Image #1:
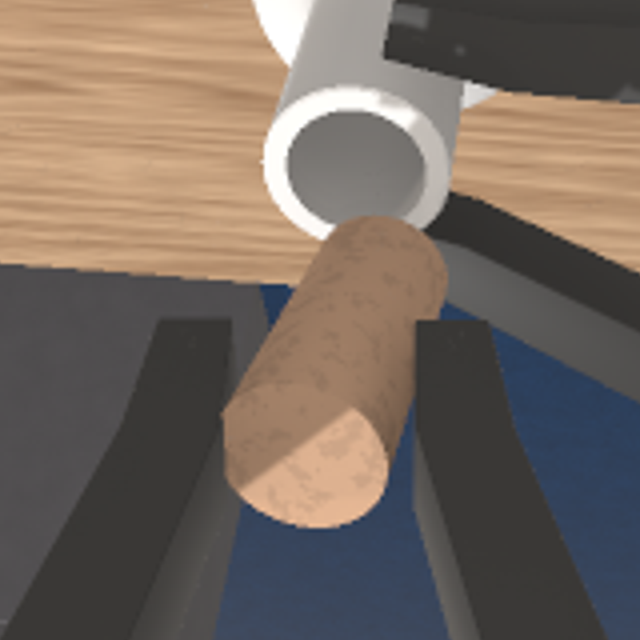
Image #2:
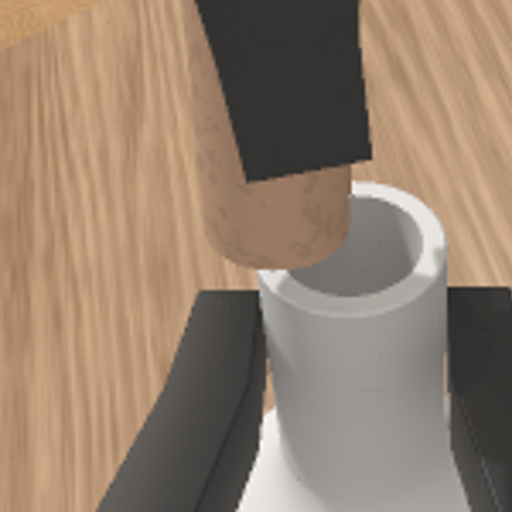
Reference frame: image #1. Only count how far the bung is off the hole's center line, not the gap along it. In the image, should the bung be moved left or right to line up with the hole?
Left

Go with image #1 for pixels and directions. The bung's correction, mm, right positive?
-6.0 mm

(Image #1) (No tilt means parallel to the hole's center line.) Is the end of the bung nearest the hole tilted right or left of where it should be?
right

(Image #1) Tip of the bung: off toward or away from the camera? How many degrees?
Away, 3°

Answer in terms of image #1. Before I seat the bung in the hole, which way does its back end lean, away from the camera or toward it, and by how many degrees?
Toward the camera, by 3 degrees.

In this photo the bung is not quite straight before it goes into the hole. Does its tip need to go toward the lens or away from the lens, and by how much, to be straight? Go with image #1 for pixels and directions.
Toward the lens, 3°

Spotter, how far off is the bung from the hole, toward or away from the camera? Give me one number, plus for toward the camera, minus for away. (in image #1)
-8.2 mm
